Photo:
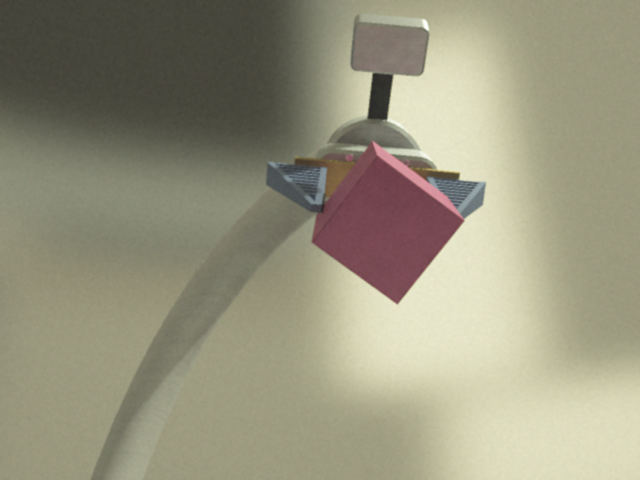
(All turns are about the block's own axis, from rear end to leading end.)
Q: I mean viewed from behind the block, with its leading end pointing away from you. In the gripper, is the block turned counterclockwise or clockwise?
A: counterclockwise

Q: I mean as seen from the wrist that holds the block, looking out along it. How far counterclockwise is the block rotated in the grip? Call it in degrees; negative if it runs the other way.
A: 31

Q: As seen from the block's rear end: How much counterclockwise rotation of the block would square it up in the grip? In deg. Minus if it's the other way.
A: -31
